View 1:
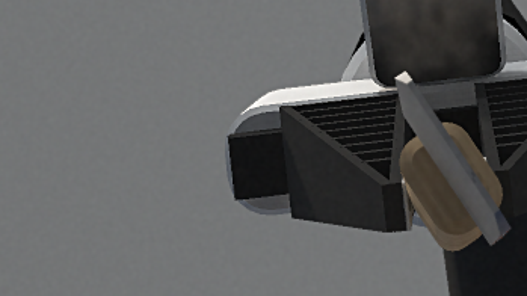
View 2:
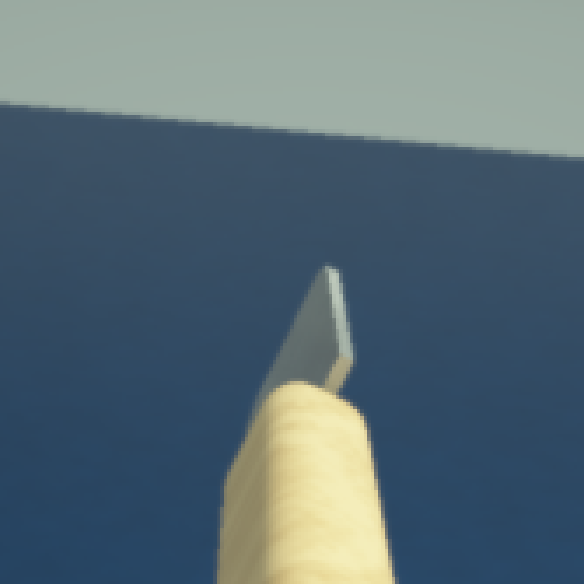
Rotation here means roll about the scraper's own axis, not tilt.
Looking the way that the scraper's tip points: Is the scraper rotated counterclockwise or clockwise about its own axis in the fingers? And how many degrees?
28° clockwise

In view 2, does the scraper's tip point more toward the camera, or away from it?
away

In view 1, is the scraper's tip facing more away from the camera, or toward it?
toward

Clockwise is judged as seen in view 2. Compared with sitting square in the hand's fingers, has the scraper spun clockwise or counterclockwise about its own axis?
clockwise
